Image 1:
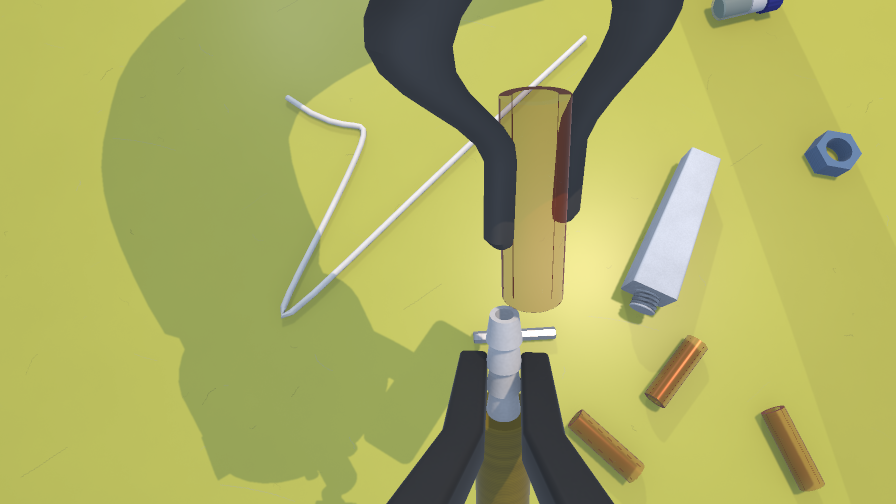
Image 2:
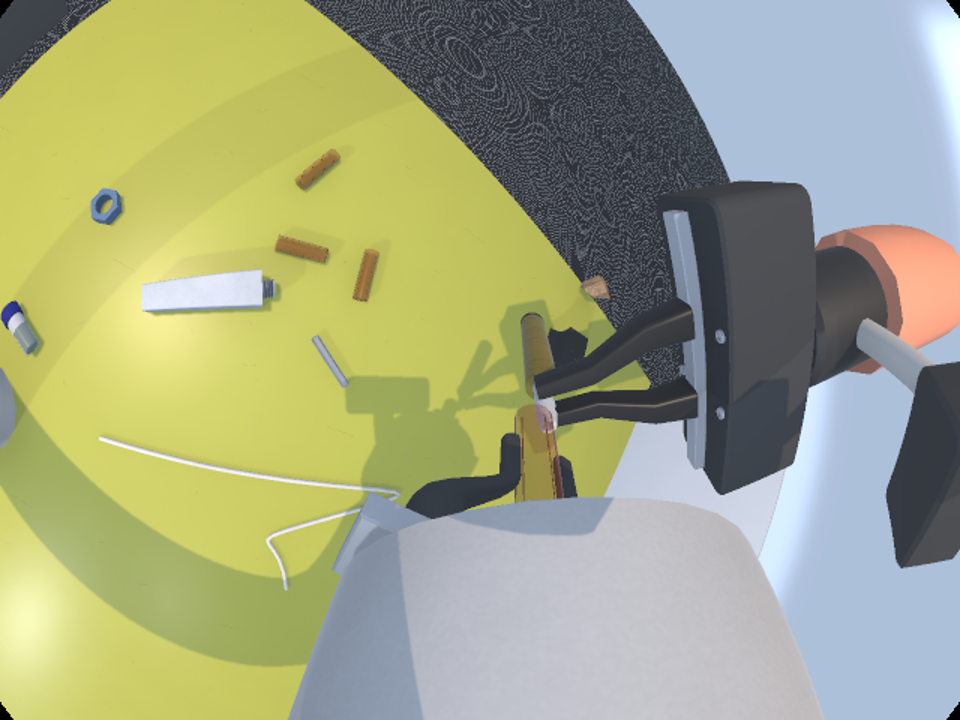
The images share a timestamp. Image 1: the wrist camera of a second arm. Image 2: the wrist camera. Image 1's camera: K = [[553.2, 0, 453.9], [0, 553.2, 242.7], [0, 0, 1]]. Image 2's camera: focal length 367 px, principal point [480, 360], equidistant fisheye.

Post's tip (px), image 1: [504, 314]
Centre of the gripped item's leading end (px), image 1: [532, 295]
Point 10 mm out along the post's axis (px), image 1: [504, 276]
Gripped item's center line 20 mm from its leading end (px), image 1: [533, 215]
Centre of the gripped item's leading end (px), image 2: [533, 419]
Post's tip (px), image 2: [548, 426]
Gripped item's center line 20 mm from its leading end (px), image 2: [536, 456]
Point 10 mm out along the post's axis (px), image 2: [550, 443]
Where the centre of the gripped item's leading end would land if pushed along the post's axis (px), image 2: [533, 415]
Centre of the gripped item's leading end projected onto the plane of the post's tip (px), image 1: [531, 304]
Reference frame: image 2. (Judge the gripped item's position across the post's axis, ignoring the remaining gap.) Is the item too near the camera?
Yes
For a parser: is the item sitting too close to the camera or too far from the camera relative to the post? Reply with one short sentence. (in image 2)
It is too close to the camera.
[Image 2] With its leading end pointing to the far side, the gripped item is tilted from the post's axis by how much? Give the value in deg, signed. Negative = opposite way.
-1
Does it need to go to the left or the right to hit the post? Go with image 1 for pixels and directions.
left
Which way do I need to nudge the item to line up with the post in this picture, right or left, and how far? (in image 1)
Left, 6.1 mm
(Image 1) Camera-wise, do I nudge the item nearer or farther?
nearer
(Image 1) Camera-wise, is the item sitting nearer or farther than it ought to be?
farther
